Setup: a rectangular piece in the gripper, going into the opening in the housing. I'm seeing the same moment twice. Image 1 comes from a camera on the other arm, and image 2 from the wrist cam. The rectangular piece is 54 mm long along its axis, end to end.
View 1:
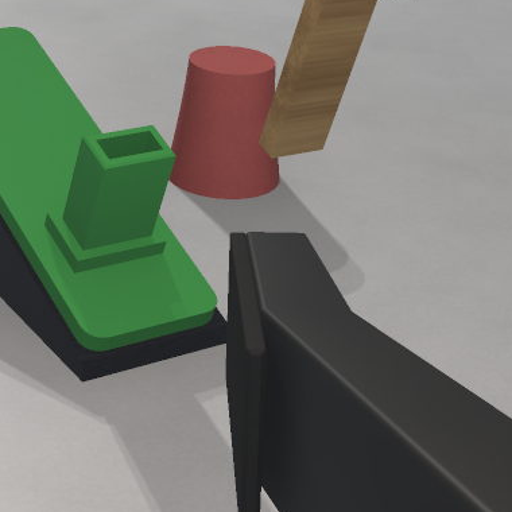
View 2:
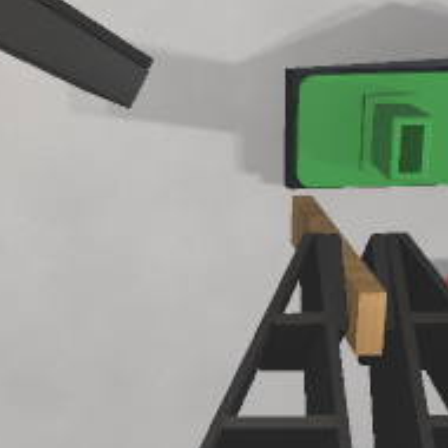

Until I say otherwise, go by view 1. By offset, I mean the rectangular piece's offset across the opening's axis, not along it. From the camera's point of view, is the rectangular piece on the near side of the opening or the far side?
The near side.

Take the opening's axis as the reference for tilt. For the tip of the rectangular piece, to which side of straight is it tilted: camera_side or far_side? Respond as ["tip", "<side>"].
["tip", "camera_side"]

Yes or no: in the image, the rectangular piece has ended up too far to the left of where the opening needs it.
No
